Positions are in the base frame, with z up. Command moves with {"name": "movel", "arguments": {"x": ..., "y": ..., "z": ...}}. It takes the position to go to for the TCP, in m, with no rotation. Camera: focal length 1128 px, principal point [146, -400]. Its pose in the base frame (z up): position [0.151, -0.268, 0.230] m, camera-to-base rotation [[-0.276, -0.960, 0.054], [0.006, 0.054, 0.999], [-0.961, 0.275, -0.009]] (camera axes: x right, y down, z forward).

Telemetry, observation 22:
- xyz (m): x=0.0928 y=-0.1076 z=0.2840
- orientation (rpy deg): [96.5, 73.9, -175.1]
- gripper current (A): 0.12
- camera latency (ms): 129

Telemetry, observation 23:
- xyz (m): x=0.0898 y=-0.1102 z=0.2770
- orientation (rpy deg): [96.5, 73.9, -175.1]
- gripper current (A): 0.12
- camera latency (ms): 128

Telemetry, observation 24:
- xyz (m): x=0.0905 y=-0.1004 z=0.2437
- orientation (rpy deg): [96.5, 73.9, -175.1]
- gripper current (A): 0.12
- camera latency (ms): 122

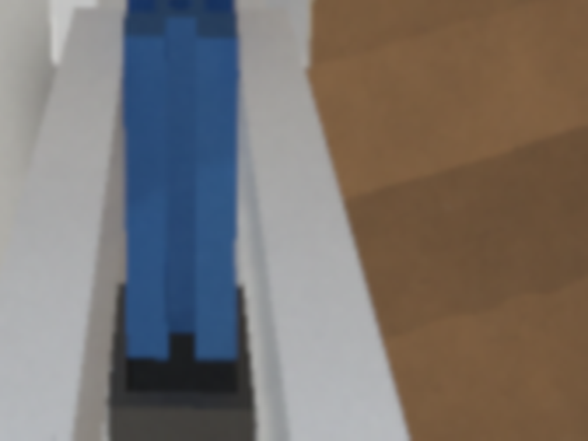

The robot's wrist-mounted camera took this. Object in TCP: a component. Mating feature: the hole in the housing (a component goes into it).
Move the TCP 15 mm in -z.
{"name": "movel", "arguments": {"x": 0.0905, "y": -0.1004, "z": 0.2287}}
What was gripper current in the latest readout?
0.12 A
